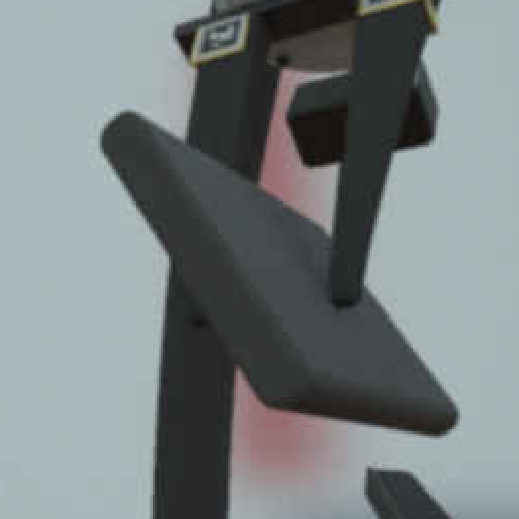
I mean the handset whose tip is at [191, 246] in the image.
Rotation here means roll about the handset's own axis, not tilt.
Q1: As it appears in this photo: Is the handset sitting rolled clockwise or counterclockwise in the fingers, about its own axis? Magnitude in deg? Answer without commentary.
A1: Counterclockwise, 30 deg

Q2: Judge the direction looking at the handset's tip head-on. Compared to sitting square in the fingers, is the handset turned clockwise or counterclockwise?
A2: Counterclockwise

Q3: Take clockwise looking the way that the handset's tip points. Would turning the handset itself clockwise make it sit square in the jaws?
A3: No

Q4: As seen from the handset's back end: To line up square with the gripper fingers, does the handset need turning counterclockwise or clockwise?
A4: Counterclockwise
